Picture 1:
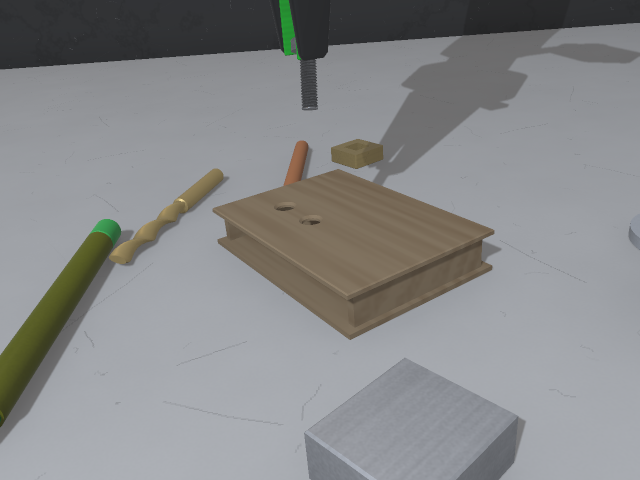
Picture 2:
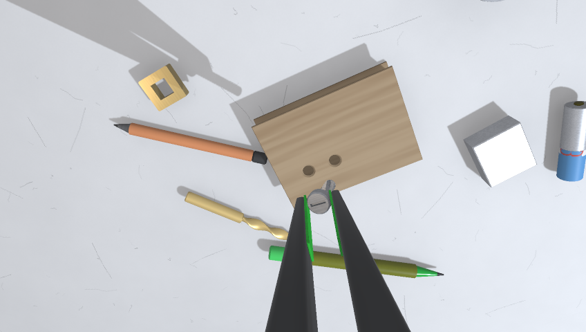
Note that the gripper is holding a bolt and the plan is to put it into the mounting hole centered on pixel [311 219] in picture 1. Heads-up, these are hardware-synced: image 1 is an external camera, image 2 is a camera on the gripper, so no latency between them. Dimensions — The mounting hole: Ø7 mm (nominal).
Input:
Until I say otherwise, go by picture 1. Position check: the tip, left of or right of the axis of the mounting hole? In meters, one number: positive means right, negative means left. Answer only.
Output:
0.0030

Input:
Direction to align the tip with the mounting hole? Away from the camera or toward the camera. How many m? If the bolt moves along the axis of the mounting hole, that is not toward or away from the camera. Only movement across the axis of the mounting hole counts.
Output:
0.0071 m toward

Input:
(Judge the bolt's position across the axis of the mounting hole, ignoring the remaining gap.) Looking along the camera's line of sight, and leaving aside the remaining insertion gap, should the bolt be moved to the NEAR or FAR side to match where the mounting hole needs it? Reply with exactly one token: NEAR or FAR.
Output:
NEAR

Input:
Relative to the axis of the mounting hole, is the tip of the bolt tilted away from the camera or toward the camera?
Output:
Toward

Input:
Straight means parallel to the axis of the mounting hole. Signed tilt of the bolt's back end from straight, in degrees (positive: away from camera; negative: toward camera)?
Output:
+20°

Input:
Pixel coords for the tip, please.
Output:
x=310, y=109

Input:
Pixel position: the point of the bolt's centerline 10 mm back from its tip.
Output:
x=308, y=80

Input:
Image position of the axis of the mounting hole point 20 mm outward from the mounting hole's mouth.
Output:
x=306, y=168

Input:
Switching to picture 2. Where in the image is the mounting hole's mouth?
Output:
x=334, y=160

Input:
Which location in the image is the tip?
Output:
x=330, y=184

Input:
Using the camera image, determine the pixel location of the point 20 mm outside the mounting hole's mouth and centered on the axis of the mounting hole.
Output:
x=338, y=175

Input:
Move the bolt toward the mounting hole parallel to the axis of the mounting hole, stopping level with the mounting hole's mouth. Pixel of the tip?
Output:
x=324, y=154

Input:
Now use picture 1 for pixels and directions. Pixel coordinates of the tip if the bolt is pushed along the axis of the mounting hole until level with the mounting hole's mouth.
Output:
x=318, y=211

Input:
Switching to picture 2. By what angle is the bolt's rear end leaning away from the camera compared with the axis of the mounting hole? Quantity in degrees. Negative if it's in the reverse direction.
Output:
-10

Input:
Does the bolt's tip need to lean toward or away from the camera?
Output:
It needs to lean toward the camera.
